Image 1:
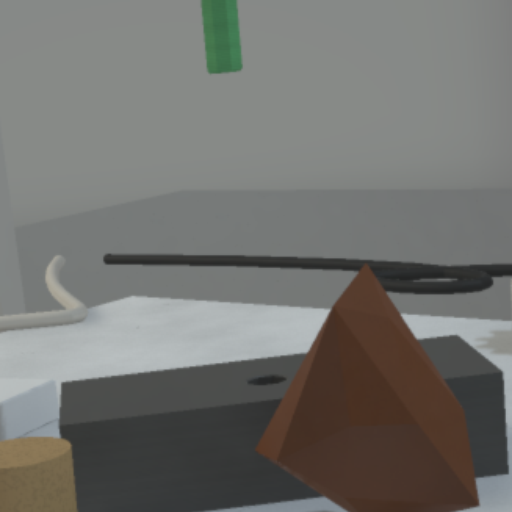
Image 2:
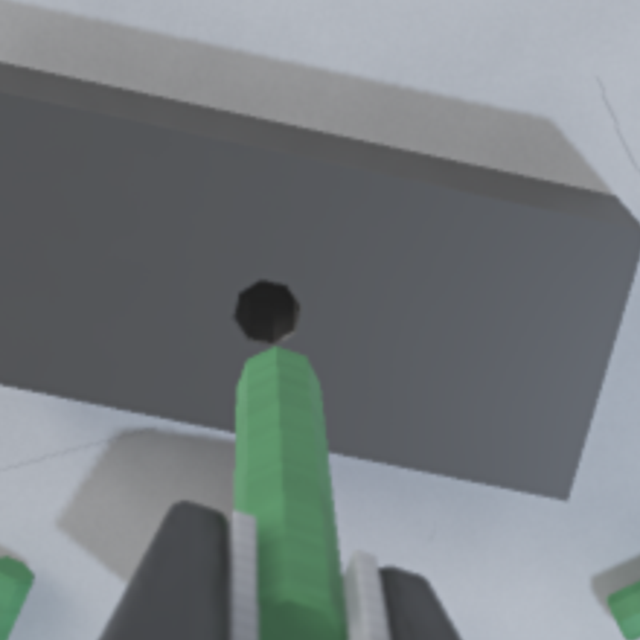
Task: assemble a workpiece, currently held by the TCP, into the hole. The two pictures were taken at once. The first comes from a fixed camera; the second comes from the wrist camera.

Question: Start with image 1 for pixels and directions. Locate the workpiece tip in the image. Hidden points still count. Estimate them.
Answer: (225,72)
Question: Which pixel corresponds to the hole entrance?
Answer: (267,379)
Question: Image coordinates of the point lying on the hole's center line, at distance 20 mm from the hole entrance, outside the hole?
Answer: (259,303)
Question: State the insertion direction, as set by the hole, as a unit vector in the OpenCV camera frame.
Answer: [0.11, 0.96, 0.26]
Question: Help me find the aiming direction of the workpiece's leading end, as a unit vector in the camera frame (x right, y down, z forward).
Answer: [0.10, 0.96, 0.25]
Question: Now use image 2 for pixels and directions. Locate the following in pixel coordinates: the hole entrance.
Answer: (267,312)
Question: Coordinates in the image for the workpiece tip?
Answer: (278,384)
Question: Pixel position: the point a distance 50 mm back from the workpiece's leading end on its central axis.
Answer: (287,568)
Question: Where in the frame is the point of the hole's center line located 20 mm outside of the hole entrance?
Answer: (266,350)
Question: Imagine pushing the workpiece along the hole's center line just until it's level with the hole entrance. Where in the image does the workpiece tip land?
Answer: (276,225)
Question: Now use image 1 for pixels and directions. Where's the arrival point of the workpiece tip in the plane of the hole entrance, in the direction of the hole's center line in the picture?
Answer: (254,368)
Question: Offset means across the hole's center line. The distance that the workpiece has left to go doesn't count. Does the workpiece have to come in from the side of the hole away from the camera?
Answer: Yes
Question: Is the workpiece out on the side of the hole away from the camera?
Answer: Yes
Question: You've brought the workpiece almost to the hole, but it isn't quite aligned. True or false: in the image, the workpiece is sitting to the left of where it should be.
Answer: True
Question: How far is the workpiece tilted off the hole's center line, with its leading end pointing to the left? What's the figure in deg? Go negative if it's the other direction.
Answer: 1
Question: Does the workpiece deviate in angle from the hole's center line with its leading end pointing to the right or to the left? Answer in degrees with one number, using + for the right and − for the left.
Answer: -1
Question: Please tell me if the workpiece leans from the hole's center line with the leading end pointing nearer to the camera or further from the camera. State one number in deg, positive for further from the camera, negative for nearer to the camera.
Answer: 0
